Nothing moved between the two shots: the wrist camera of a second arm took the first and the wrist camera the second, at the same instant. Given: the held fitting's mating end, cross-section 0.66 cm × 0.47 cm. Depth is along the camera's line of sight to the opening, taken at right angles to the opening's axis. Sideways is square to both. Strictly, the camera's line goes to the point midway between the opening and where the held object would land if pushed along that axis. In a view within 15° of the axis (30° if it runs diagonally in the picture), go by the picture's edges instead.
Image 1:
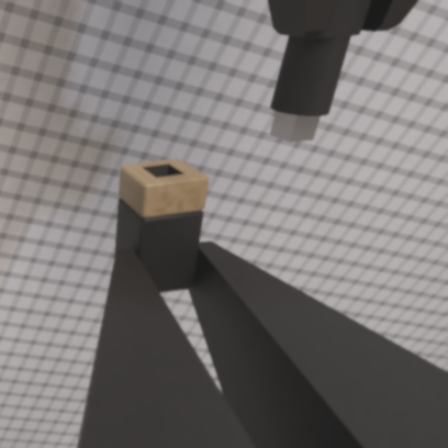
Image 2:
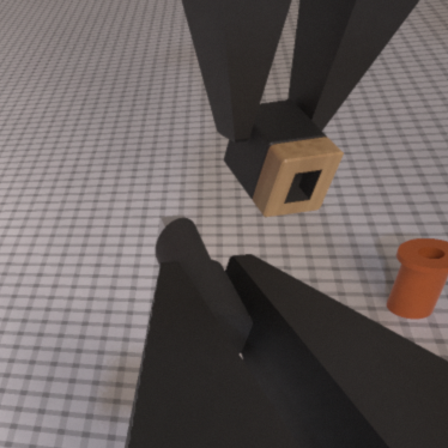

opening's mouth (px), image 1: [162, 170]
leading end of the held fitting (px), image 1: [290, 137]
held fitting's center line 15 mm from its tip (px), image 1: [313, 54]
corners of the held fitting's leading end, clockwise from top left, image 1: [269, 134], [292, 133], [313, 140], [289, 142]
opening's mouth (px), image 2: [302, 186]
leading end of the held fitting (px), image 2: [169, 228]
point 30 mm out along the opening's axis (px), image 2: [382, 282]
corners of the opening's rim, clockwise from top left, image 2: [295, 173], [322, 169], [309, 200], [283, 203]
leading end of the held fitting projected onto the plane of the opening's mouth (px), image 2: [166, 223]
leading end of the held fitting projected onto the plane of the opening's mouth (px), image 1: [288, 146]

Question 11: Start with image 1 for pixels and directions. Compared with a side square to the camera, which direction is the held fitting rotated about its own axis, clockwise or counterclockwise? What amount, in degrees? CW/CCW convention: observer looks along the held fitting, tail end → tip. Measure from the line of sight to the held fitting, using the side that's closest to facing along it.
counterclockwise, 35°

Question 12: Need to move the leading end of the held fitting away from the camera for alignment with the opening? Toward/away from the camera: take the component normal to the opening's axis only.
no

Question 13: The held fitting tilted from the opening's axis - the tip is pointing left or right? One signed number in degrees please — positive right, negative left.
-3

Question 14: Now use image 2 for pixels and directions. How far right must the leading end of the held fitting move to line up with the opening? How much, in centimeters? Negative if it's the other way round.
2.47
